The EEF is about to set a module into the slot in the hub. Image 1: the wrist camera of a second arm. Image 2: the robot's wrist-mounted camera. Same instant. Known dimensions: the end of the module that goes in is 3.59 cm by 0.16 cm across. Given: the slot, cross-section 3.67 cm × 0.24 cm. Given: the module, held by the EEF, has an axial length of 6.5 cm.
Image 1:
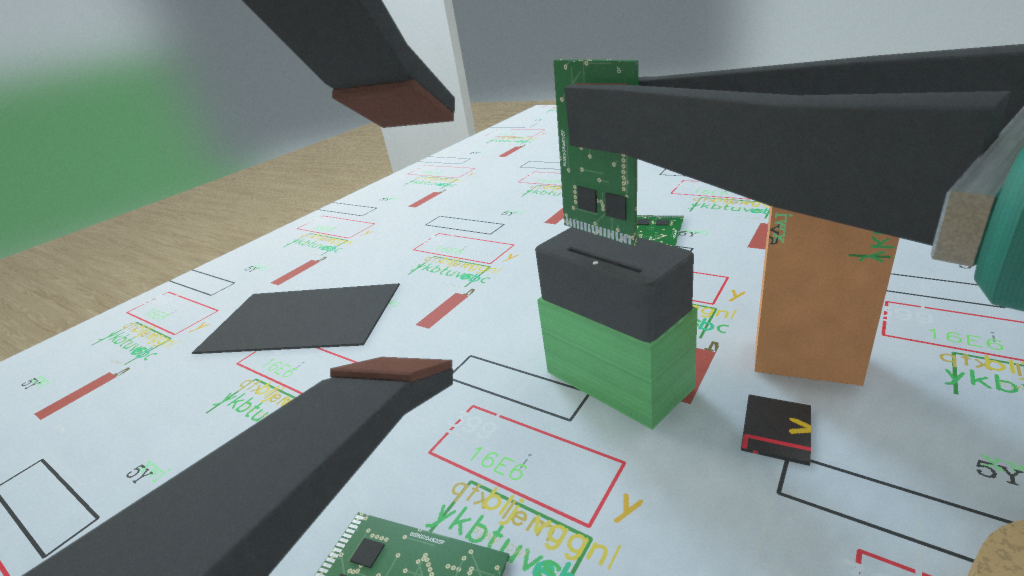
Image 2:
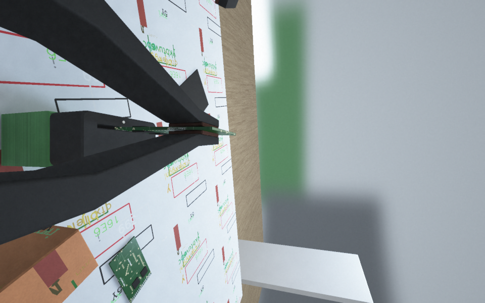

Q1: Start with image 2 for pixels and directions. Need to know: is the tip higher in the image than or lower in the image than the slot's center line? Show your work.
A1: Tip at (137, 131), slot at (123, 128)
Gap along the axis ≈ 9.4 mm
Pushed straight in, it lands at (126, 131)
Its miss has a component of 2.9 px toward the bottom of the picture
Scale that way ≈ 1.47 px/mm
Offset = 2.9 / 1.47 = 2.0 mm
=> lower

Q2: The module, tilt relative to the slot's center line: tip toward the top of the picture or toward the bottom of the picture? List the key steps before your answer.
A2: Tip at (137, 131)
50 mm back along its center line: (203, 131)
If it were straight, that would be at (204, 129)
The difference has a component of 2.3 px toward the bottom of the picture
At about 1.64 px/mm, that's 2.3 / 1.64 = 1.4 mm
Its rear end leans asin(1.4 / 50) = 2° that way, so its tip points toward the top of the picture
=> up

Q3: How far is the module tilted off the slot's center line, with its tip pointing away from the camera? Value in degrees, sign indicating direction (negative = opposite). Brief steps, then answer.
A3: If it were straight, the module would be seen about 47° from end-on
It's seen about 46° from end-on
Its rear end leans 47 - 46 = 1° nearer to the camera, so its tip points further from the camera
=> 1

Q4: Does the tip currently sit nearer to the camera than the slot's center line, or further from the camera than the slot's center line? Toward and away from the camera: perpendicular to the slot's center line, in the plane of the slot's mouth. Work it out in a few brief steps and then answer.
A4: Image 2: tip at (137, 131), slot at (123, 128)
Image 1: tip at (598, 234), slot at (602, 258)
Let g be the gap along the axis, d the offset away from image 2's camera, and s the offset downward in image 2
s ≈ 2.0 mm
In image 2 it looks 8.4 mm out along the axis: 0.7 g + 0.72 d - 0.01 s = 8.4
In image 1 it looks -1.1 mm across the axis (right is positive): -0.83 d + 0.55 s = -1.1
Solving: g = 9.3 mm, d = 2.7 mm
=> further

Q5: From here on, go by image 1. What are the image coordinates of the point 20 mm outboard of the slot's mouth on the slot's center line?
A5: (599, 212)

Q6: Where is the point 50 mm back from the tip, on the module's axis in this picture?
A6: (594, 105)

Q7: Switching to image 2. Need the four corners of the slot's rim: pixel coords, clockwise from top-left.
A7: (97, 123), (143, 129), (143, 132), (97, 127)

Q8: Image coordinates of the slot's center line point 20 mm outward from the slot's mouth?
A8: (147, 127)

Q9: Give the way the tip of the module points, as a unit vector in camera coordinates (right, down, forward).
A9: [-0.95, -0.03, 0.31]

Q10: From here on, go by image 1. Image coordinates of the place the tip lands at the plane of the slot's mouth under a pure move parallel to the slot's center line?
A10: (599, 255)

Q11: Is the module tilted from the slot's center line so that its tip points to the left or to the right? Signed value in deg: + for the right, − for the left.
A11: -2
